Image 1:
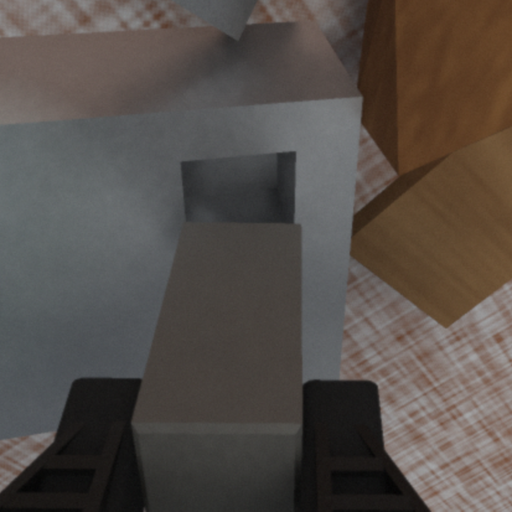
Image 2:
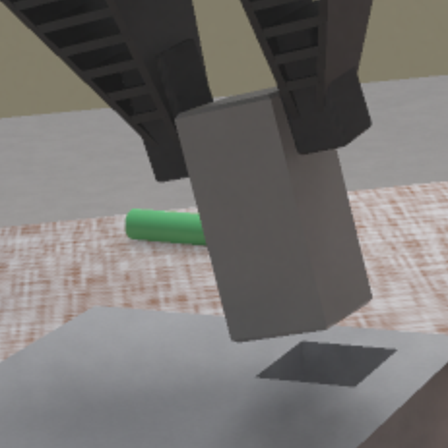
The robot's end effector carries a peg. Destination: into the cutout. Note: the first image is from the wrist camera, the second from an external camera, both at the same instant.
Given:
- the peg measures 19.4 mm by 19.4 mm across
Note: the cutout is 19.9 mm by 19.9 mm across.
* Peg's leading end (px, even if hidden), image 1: (244, 266)
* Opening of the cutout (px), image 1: (240, 203)
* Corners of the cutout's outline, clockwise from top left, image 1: (180, 161), (296, 150), (294, 240), (188, 252)
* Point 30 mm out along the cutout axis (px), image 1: (270, 324)
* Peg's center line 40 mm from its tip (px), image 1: (221, 470)
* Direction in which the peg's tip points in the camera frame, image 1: [-0.01, -0.51, 0.86]
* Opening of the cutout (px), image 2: (327, 363)
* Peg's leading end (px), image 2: (303, 323)
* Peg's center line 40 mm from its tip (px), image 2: (249, 105)
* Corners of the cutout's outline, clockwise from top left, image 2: (254, 377), (301, 340), (398, 349), (354, 387)
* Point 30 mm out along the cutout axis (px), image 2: (315, 205)
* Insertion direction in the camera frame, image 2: [0.07, 0.96, 0.28]
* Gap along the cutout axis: 9.9 mm
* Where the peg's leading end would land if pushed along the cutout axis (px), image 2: (307, 374)
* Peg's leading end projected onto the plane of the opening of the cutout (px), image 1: (236, 231)

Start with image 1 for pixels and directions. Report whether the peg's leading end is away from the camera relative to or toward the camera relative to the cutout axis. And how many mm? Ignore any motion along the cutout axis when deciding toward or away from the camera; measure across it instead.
Away, 6.1 mm

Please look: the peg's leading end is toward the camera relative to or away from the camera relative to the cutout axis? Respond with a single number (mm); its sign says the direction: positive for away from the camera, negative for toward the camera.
6.1

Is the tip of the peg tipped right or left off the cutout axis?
Right

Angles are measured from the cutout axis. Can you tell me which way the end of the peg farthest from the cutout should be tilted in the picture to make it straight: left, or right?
Right

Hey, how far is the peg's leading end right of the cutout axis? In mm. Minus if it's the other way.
-1.9

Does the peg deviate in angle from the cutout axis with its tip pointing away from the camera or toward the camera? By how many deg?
Away, 5°

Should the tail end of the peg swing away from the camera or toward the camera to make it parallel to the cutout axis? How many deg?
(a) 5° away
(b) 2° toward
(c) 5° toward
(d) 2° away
a

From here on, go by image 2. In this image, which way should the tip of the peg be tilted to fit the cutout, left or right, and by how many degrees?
Left, 9 degrees

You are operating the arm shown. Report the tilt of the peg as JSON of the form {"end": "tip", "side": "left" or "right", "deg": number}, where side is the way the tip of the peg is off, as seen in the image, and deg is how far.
{"end": "tip", "side": "right", "deg": 9}
